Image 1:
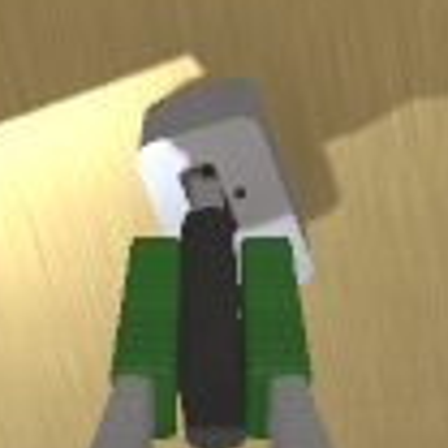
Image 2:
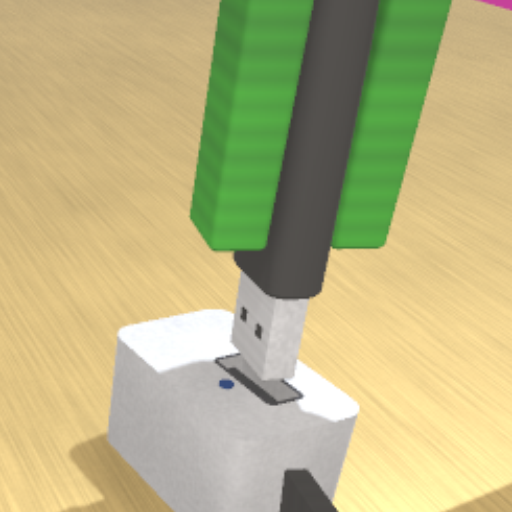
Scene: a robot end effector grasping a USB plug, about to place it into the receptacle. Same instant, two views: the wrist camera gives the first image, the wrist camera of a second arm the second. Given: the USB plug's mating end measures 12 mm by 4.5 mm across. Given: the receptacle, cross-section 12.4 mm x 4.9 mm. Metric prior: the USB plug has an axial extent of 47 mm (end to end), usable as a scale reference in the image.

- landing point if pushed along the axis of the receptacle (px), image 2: (257, 378)
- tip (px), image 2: (260, 360)
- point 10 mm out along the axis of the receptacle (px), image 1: (208, 231)
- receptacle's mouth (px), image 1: (208, 202)
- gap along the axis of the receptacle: 3 mm
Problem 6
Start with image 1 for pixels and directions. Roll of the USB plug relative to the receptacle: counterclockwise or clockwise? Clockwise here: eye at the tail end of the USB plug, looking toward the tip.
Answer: clockwise
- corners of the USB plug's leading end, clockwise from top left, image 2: (229, 342), (259, 340), (294, 379), (261, 382)
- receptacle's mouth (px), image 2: (257, 377)
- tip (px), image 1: (209, 210)
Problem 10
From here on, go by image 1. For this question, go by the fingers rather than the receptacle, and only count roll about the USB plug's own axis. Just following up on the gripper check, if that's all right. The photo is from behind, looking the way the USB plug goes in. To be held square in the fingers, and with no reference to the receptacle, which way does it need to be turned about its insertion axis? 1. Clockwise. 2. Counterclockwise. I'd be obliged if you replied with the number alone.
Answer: 1
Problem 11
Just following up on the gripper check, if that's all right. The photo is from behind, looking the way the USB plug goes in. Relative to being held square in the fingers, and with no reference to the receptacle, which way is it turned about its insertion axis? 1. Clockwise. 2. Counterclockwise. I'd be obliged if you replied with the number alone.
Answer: 2
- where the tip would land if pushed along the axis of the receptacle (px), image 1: (209, 202)
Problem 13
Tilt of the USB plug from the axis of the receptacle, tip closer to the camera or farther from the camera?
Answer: closer
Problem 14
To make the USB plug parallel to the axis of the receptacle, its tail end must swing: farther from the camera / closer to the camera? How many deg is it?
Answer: 3° closer
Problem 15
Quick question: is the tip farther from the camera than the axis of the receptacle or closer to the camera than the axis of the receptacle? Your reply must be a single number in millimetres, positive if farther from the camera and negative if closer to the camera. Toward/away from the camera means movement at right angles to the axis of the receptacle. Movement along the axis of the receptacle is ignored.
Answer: 0
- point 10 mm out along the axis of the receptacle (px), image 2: (271, 312)
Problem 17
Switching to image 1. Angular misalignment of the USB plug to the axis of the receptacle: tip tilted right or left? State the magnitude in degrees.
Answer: 1° left
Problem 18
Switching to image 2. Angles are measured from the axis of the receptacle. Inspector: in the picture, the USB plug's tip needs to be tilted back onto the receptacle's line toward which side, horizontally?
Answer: Left
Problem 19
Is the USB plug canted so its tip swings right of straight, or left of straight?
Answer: Right
